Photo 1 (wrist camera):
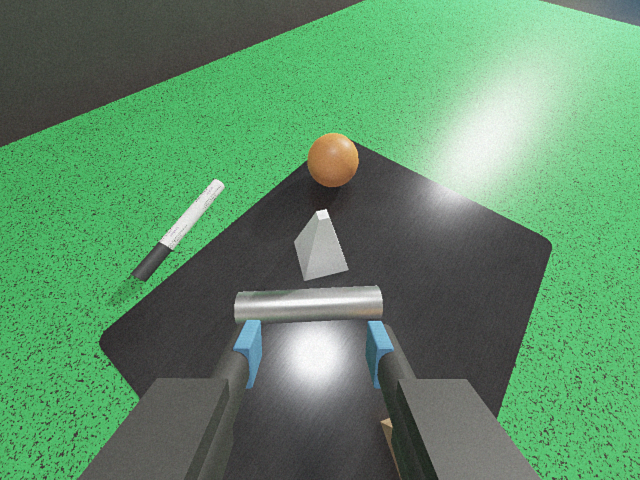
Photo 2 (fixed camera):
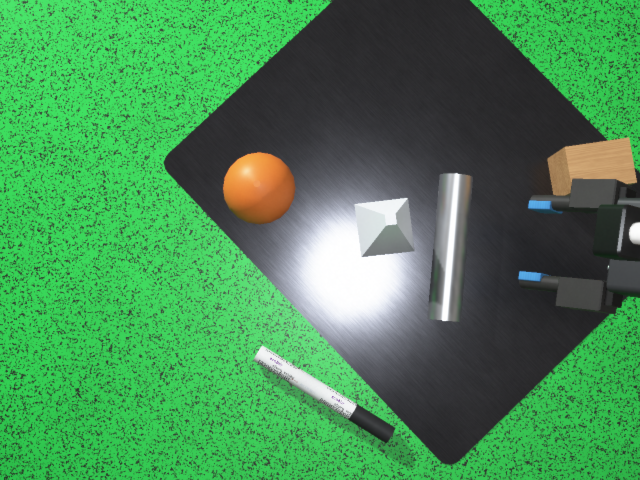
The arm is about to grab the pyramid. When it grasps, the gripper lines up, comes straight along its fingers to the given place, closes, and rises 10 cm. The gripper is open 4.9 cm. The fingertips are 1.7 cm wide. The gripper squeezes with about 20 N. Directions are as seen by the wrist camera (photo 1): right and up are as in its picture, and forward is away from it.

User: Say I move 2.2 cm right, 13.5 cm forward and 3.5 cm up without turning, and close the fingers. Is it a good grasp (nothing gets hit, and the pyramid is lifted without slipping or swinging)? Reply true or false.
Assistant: false
